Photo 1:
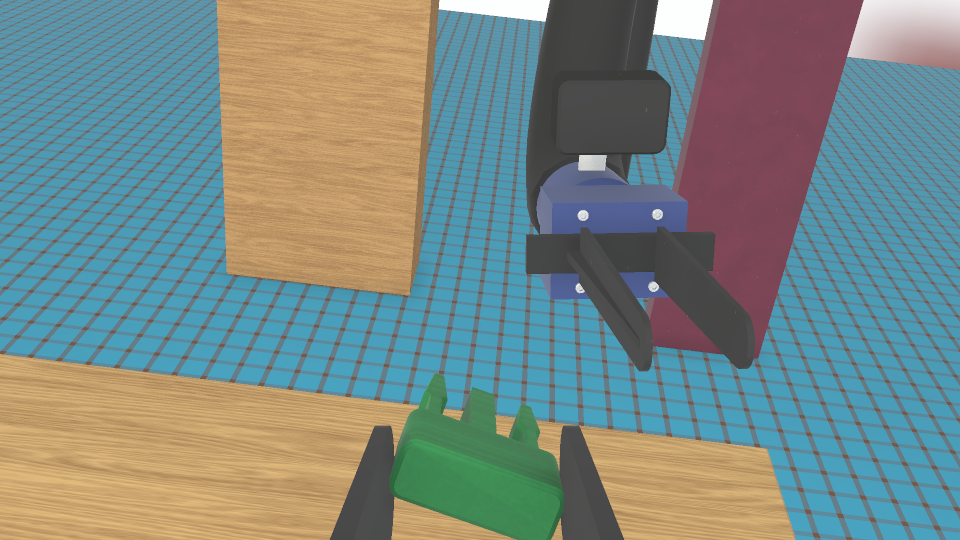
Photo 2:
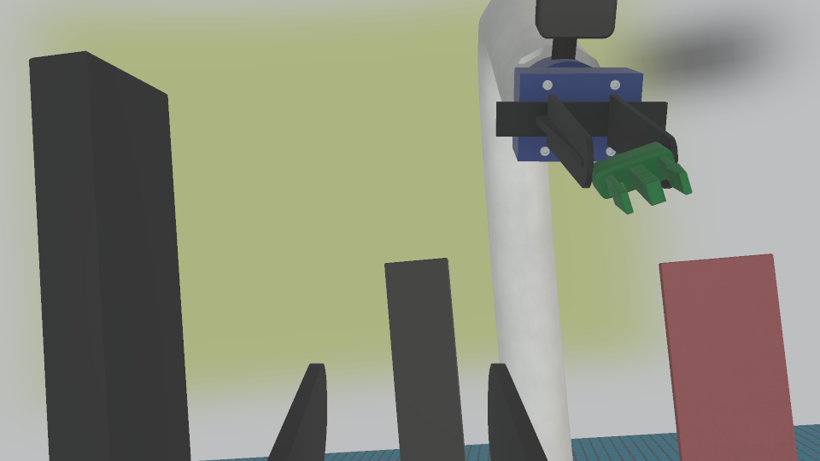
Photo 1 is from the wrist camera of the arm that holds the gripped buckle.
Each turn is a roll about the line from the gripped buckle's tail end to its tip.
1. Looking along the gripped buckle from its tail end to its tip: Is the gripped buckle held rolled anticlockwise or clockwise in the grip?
clockwise
